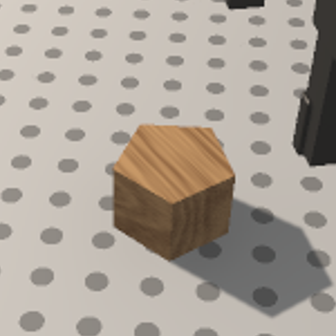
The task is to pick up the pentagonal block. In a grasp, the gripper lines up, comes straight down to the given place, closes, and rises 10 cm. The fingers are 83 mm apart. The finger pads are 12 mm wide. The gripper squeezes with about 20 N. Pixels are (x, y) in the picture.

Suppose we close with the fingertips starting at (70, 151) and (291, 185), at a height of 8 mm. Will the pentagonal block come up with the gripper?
Yes.
